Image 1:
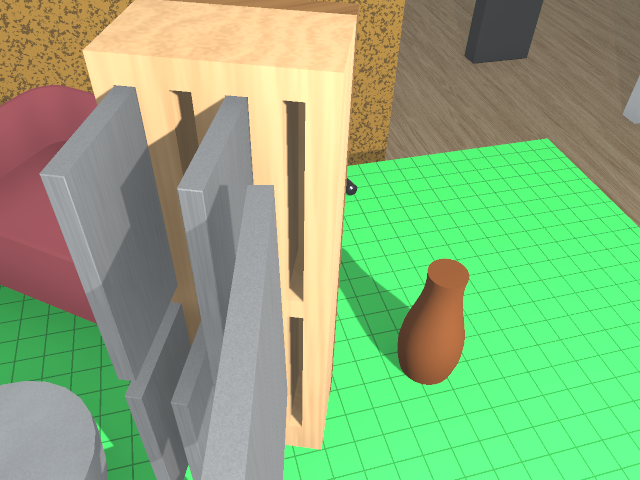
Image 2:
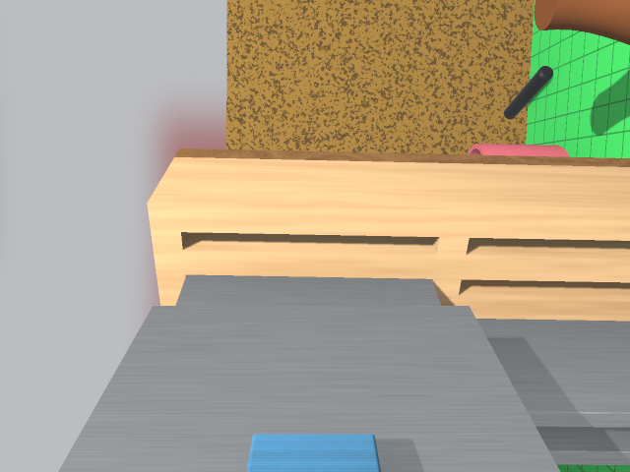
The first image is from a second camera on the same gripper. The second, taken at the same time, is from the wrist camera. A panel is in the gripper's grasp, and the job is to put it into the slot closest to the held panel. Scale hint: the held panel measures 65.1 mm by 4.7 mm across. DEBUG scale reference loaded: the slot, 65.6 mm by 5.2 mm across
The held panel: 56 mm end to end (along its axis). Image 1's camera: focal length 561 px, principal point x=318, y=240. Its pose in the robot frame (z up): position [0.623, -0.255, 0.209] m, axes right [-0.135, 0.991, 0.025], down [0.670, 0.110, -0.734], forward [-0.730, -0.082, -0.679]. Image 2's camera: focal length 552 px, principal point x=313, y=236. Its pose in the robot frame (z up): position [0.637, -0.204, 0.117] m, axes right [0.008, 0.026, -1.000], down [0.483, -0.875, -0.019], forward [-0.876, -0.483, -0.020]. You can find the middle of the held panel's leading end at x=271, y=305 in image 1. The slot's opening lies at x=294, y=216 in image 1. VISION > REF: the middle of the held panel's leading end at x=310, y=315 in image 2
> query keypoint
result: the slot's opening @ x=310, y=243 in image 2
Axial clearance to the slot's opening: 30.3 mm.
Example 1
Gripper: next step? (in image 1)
Swing the panel's back end 7° to the left and 2° away from the viewer, pivoting on its leading end. Then guide it straight in.
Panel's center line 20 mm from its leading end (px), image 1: x=264, y=384
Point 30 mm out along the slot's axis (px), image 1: x=271, y=304
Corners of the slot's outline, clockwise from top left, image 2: x=180, y=232, x=439, y=237, x=436, y=254, x=182, y=249
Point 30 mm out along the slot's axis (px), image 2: x=311, y=314
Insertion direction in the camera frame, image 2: [-0.01, -0.48, 0.88]
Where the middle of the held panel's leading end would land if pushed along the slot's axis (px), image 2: x=310, y=243
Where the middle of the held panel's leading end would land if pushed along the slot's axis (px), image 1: x=294, y=216
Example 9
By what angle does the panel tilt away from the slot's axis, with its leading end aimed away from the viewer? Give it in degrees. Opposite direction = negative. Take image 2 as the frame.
8
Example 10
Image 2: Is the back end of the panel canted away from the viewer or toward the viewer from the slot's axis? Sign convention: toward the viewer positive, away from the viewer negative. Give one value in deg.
8
